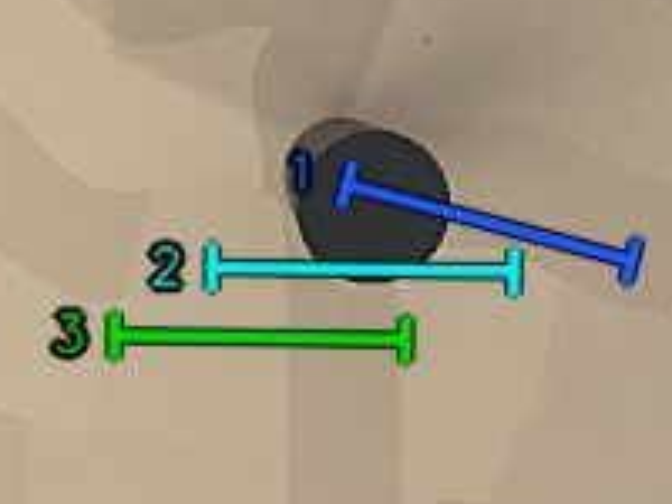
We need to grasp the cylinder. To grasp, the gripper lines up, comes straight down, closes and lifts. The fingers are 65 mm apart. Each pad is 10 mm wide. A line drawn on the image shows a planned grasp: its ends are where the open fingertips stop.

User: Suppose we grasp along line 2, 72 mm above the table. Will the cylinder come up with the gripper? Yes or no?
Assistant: No
